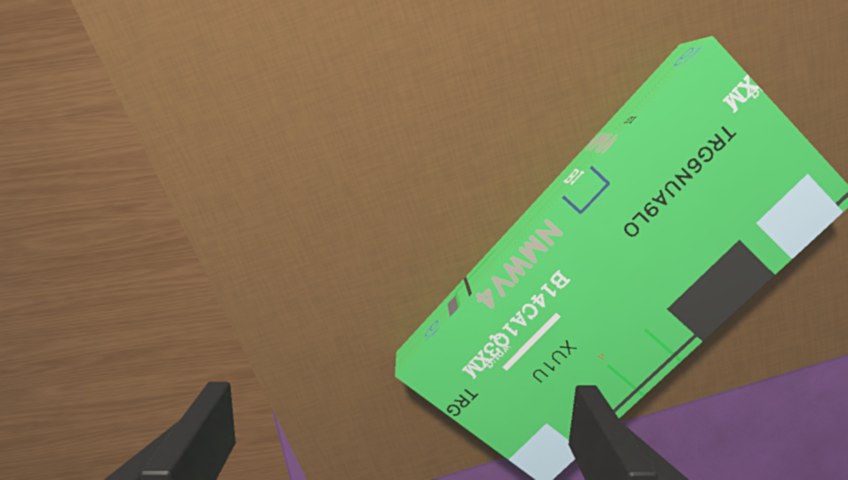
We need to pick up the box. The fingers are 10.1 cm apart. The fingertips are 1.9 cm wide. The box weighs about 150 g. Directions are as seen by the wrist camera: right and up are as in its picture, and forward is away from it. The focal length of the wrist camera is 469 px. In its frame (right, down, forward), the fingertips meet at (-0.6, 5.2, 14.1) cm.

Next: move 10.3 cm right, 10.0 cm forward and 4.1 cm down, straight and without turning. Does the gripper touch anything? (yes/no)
no
